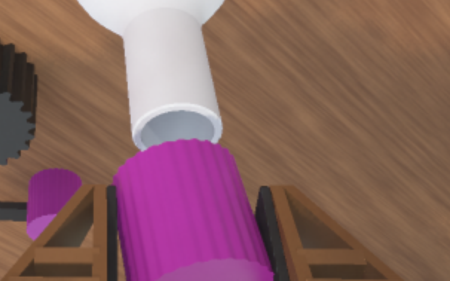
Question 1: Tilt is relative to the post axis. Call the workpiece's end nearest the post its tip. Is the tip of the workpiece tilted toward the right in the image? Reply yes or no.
no
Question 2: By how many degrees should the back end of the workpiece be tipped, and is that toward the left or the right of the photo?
6°, toward the left.
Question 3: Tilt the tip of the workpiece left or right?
Right
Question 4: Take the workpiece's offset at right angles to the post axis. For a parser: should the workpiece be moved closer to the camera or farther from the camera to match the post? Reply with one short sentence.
It should be moved farther from the camera.
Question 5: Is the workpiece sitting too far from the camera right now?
No
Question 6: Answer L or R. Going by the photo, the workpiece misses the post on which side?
L
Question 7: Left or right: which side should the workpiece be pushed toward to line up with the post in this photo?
right
